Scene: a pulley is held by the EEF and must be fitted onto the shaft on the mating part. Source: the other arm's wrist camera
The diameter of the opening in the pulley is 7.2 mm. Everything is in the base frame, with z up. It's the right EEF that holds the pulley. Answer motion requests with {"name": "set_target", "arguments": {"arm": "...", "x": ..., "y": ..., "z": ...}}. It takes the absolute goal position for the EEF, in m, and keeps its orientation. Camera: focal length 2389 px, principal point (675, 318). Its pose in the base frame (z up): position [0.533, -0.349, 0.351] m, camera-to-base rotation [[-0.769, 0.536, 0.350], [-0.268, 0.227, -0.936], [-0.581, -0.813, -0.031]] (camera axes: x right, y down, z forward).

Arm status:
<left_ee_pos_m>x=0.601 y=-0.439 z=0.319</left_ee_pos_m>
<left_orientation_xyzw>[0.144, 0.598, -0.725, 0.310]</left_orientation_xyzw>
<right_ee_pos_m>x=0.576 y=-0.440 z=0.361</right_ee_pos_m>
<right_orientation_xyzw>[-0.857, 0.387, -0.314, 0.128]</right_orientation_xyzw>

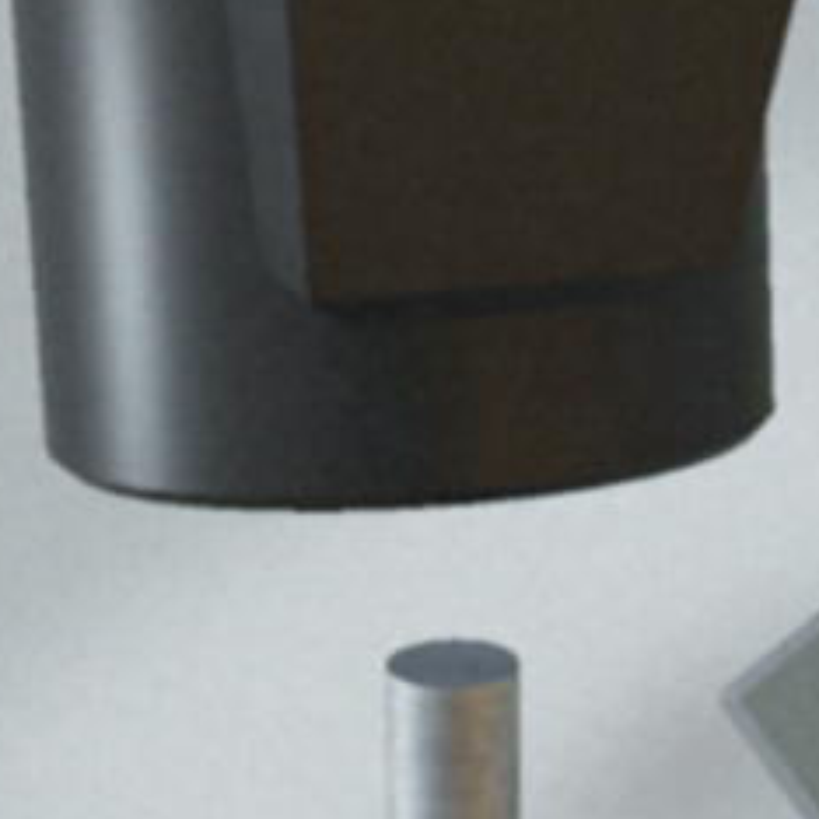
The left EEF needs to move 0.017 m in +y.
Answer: {"name": "set_target", "arguments": {"arm": "left", "x": 0.601, "y": -0.422, "z": 0.319}}
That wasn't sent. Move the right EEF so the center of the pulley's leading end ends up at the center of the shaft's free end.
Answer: {"name": "set_target", "arguments": {"arm": "right", "x": 0.581, "y": -0.440, "z": 0.352}}
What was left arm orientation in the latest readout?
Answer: [0.144, 0.598, -0.725, 0.310]
